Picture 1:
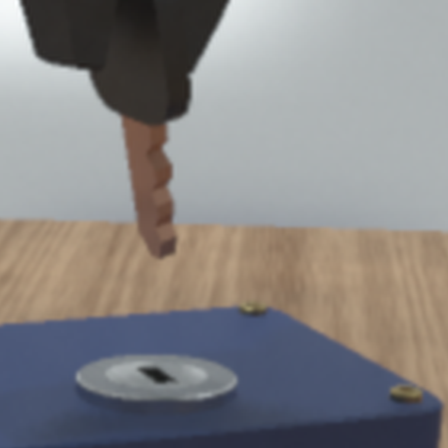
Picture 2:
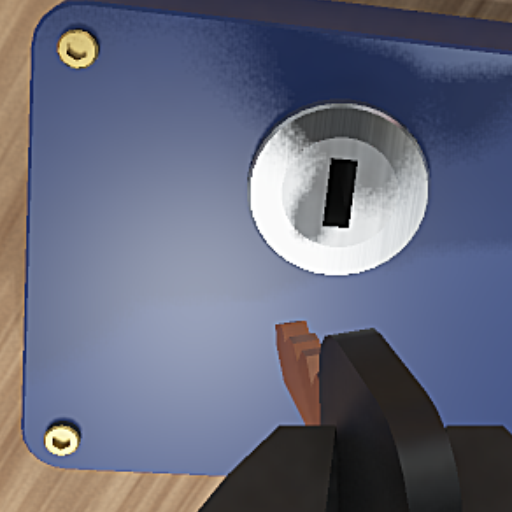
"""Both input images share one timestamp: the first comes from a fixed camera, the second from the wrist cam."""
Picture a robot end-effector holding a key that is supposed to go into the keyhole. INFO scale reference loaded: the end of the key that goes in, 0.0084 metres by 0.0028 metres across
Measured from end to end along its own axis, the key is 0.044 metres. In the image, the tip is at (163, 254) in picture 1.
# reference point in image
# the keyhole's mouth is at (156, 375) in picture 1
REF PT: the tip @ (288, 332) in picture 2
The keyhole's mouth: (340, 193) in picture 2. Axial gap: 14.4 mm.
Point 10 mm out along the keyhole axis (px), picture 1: (158, 305)
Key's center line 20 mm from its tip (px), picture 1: (143, 119)
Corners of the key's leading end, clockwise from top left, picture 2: (275, 324), (299, 320), (300, 341), (276, 345)
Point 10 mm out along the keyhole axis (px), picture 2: (345, 223)
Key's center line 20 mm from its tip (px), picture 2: (338, 422)
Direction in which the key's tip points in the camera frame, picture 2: [-0.33, -0.24, 0.91]
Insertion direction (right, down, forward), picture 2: [-0.11, -0.31, 0.95]
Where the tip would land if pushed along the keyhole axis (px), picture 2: (287, 277)
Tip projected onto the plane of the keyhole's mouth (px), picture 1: (160, 351)
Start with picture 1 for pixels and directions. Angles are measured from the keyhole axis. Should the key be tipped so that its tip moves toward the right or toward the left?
Its tip should move toward the left.
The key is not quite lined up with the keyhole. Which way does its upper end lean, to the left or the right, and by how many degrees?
To the left, 10°
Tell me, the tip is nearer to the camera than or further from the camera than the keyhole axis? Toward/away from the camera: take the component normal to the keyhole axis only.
Further
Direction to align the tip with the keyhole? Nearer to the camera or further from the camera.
Nearer
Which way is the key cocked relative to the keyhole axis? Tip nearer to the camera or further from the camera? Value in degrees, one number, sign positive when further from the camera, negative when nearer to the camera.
9
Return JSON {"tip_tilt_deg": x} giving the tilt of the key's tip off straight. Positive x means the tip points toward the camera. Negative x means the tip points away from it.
{"tip_tilt_deg": -9}
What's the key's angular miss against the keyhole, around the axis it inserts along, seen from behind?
8 degrees counterclockwise
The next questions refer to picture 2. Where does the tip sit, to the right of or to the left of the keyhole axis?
Left
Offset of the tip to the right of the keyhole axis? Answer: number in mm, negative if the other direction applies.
-7.3
